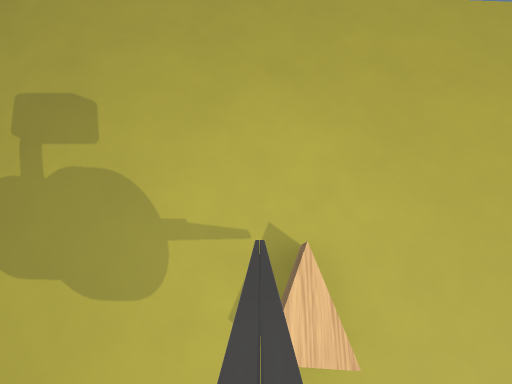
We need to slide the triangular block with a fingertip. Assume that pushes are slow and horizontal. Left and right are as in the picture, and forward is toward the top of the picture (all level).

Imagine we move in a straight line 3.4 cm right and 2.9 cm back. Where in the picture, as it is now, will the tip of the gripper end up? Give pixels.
[309, 284]

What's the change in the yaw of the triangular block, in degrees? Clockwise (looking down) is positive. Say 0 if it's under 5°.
26

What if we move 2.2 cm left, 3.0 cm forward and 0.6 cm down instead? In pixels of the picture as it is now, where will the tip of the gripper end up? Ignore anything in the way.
[232, 205]

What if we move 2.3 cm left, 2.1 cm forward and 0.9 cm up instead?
[229, 212]
